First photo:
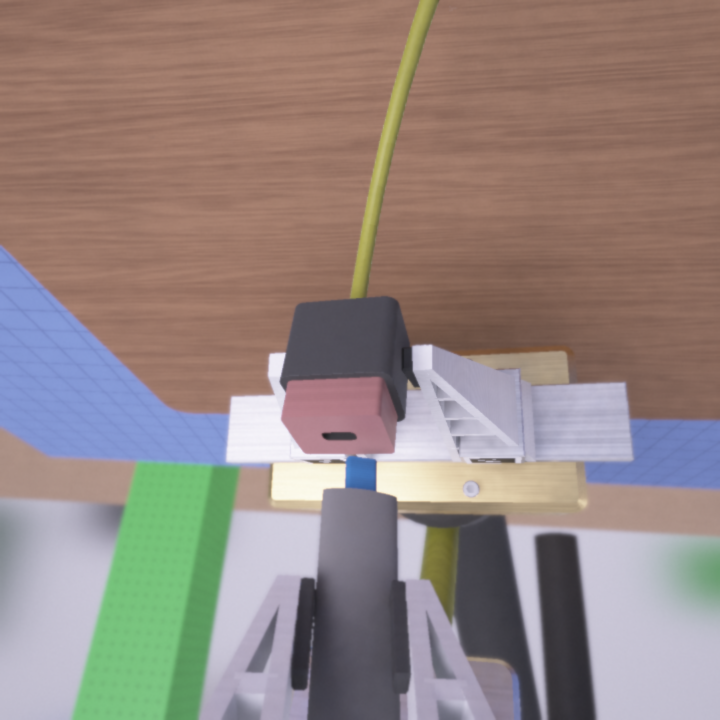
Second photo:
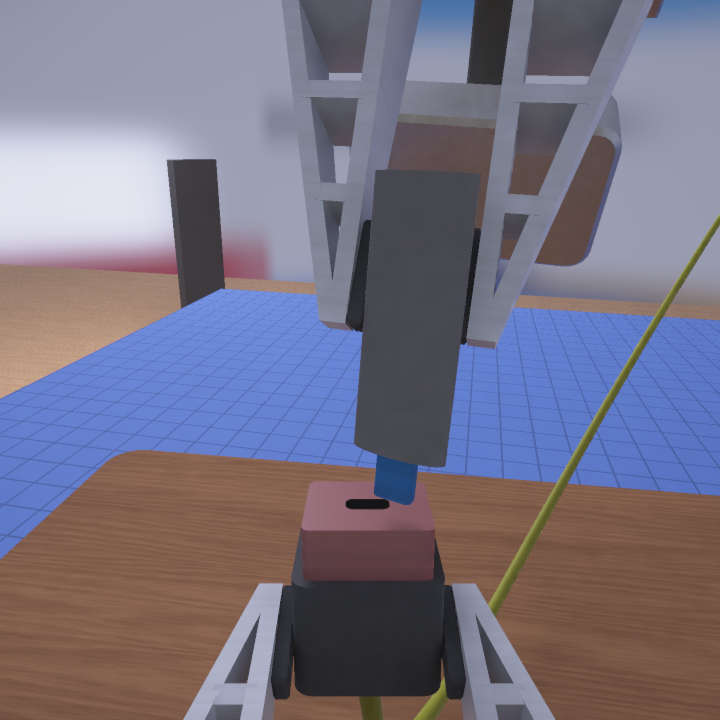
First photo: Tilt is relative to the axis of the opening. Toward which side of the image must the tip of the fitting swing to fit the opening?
Right
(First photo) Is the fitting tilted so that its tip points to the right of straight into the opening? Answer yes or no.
no
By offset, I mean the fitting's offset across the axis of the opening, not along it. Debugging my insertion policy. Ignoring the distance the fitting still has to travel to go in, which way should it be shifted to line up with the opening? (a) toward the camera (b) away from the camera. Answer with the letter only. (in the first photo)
a
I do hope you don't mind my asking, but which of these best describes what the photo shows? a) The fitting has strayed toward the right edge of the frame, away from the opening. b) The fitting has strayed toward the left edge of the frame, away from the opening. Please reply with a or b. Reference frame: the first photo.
a
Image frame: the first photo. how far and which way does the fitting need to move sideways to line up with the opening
4 mm left
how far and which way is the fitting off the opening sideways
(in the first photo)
4 mm right
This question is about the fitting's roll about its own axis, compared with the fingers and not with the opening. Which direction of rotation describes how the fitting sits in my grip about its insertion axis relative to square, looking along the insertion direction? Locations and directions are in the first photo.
Clockwise
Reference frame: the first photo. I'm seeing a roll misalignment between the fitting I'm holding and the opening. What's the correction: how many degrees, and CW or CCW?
27° CCW
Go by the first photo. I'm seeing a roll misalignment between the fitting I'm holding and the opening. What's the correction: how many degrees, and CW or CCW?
27° CCW
